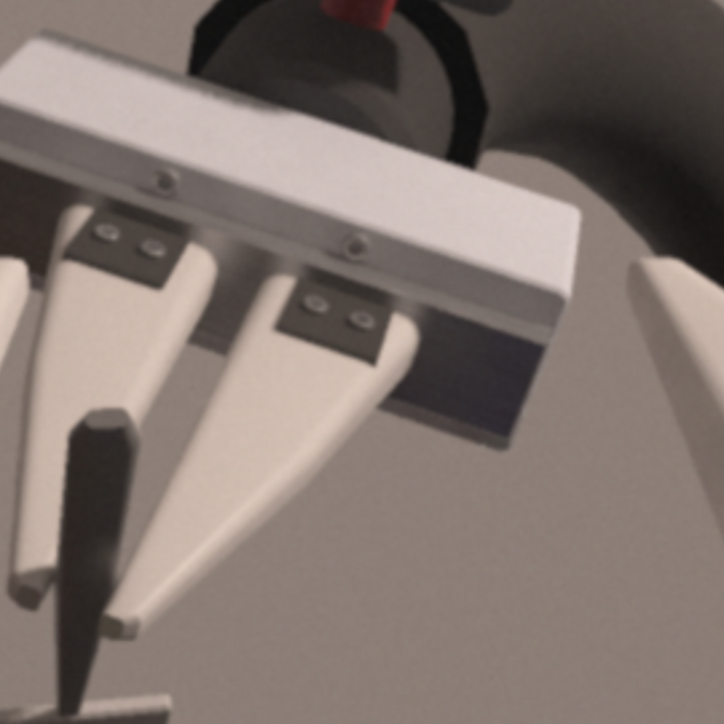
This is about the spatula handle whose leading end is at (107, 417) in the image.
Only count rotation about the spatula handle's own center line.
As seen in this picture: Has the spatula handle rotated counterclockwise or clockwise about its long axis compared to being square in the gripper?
Counterclockwise
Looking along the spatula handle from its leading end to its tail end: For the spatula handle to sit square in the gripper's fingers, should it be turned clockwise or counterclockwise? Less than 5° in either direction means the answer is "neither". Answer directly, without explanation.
Clockwise
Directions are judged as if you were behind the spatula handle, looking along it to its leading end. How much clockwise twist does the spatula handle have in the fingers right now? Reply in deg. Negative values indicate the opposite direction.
26
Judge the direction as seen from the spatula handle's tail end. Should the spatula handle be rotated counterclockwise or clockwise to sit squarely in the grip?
Counterclockwise
